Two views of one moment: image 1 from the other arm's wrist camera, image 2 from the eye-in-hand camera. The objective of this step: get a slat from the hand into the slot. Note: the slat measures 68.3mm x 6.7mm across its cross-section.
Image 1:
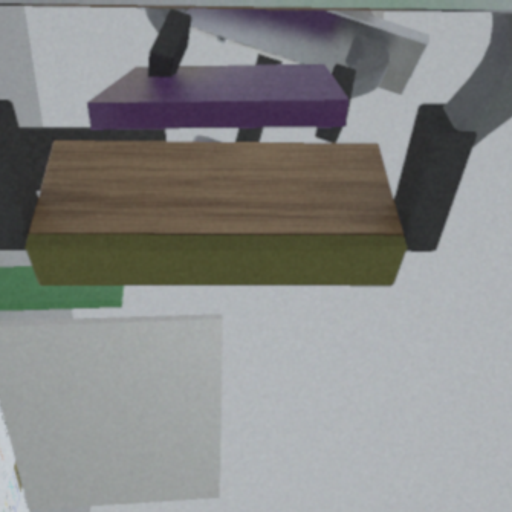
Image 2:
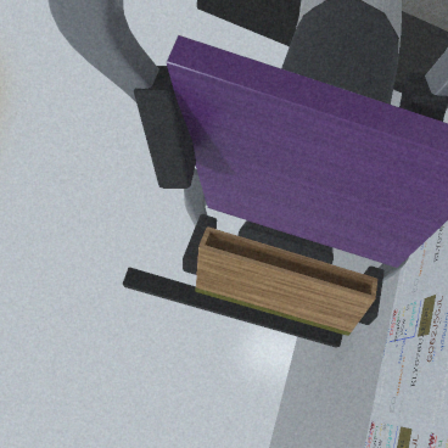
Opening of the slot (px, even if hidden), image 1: (217, 163)
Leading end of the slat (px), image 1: (216, 115)
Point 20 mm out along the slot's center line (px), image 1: (217, 114)
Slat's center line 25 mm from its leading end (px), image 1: (222, 98)
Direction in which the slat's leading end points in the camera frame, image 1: [-0.04, 0.56, -0.82]
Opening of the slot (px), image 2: (291, 263)
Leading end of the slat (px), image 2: (305, 229)
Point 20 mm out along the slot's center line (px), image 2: (303, 232)
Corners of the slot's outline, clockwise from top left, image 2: (210, 231), (373, 280), (371, 295), (204, 245)
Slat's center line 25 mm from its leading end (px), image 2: (313, 199)
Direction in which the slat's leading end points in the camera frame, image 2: [-0.10, 0.22, 0.97]
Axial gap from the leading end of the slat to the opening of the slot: 26.8 mm
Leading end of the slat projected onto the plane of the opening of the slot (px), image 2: (289, 272)
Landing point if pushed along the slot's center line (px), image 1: (216, 179)
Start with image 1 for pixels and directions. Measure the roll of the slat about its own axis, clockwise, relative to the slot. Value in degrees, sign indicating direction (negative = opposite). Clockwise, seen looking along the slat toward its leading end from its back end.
2
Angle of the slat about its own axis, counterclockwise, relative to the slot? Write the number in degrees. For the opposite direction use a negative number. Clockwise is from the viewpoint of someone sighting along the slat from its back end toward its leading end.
-2
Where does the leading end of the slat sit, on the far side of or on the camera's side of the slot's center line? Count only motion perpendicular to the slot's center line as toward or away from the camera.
Far side
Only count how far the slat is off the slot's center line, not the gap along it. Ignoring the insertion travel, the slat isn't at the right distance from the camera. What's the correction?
Bring it closer to the camera.
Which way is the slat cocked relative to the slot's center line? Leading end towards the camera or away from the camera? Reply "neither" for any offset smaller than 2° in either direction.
Towards
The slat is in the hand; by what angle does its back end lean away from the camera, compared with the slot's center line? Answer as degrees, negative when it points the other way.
21
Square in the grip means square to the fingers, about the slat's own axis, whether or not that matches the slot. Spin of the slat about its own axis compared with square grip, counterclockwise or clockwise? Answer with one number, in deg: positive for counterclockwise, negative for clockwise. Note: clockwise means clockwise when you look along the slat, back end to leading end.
-17
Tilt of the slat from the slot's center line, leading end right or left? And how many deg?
4° left
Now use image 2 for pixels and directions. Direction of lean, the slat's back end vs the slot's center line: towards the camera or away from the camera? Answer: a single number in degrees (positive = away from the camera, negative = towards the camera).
-21
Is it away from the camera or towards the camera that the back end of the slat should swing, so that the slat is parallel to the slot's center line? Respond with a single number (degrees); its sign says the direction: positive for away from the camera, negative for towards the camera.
21
